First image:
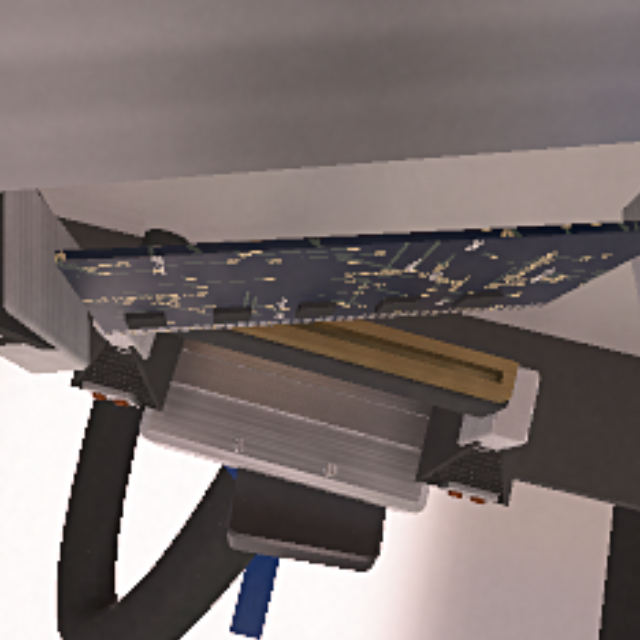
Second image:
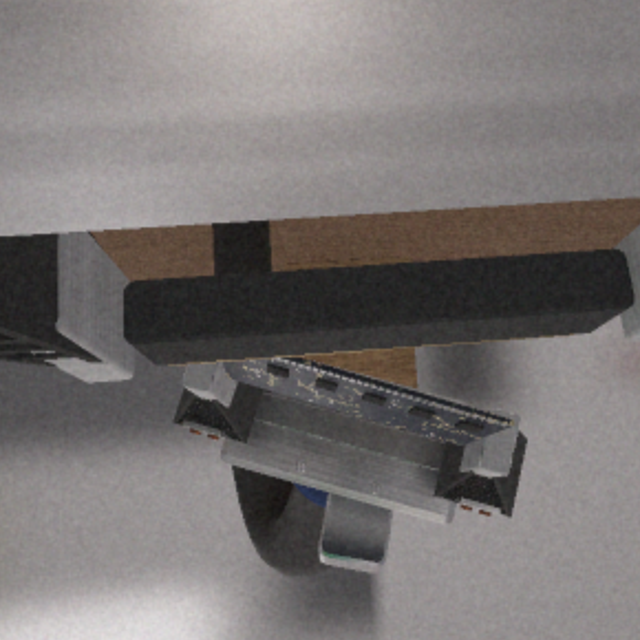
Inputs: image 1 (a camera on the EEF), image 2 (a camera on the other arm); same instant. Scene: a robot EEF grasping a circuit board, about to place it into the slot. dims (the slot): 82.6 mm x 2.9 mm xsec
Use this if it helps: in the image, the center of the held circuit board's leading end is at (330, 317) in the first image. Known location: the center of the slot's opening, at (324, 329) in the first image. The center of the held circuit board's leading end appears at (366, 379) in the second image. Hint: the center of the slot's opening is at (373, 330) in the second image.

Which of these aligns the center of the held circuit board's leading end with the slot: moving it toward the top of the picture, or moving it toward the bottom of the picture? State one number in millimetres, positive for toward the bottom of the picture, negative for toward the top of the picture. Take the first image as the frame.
-4.6
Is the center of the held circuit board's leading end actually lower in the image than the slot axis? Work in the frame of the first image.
Yes
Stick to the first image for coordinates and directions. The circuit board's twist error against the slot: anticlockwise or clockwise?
The twist error is anticlockwise.
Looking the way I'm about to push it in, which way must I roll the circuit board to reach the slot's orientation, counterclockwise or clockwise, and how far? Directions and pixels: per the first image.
Clockwise, 20°.
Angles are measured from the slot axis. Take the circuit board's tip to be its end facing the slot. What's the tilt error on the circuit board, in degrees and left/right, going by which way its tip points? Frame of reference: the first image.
4° left
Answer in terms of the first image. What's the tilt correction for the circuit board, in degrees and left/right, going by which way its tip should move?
4° right
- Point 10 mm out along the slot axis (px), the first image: (328, 319)
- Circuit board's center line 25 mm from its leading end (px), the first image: (353, 285)
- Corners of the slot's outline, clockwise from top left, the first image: (152, 275), (501, 370), (498, 383), (148, 287)
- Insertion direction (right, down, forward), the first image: [-0.05, 0.23, 0.97]
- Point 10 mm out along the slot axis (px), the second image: (369, 341)
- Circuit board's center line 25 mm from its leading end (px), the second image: (355, 396)
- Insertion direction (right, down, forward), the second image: [0.04, -0.25, -0.97]
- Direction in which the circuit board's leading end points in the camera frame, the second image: [0.11, -0.27, -0.96]
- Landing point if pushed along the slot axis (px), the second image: (375, 352)
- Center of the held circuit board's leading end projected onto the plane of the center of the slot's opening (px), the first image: (318, 349)
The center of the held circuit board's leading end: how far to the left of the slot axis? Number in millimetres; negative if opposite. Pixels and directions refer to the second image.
-0.5
